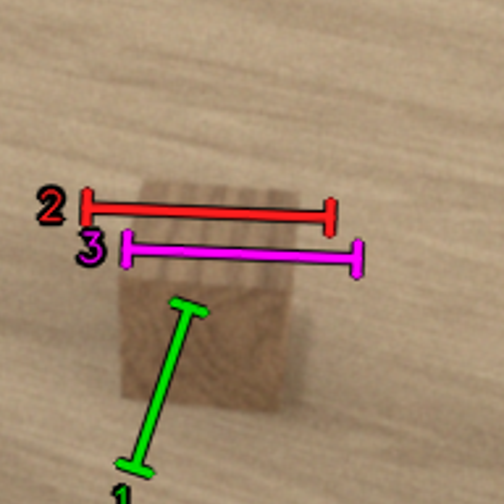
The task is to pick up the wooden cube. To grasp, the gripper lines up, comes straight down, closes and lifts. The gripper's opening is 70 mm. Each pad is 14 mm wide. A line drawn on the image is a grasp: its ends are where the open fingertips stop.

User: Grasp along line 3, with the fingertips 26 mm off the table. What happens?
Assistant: It's held firmly, and lifts cleanly.
